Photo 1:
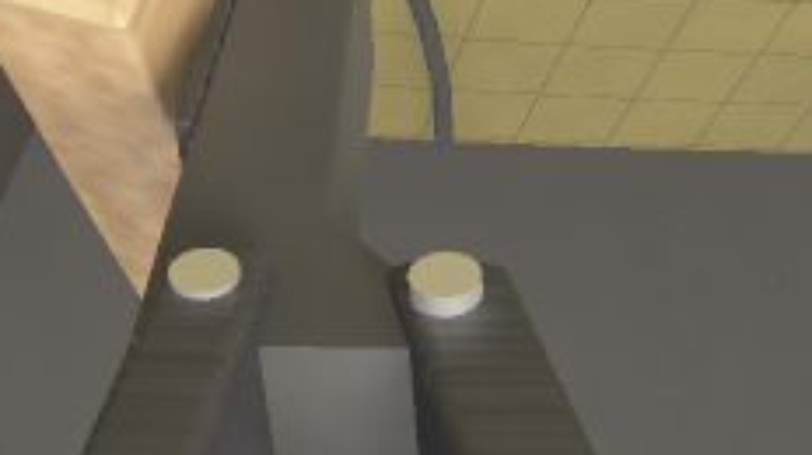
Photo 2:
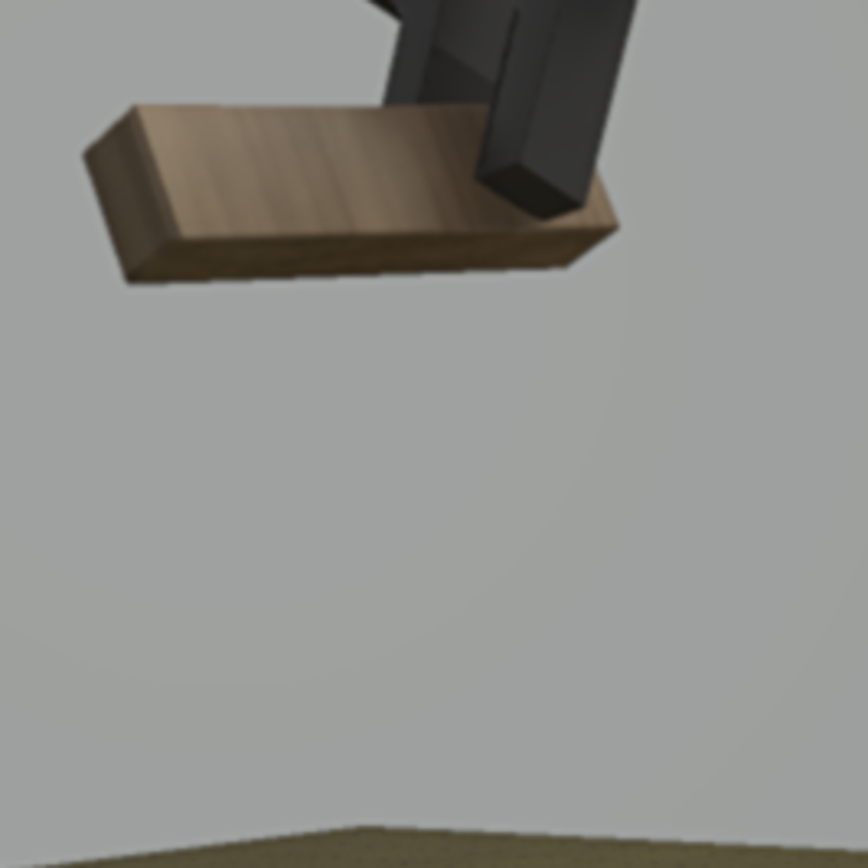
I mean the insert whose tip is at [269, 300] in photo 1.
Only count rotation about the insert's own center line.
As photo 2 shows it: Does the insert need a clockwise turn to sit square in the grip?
yes
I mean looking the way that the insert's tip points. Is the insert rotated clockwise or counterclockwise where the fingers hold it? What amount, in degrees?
14 degrees clockwise
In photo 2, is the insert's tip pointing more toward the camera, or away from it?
toward
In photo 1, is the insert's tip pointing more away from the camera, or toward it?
away
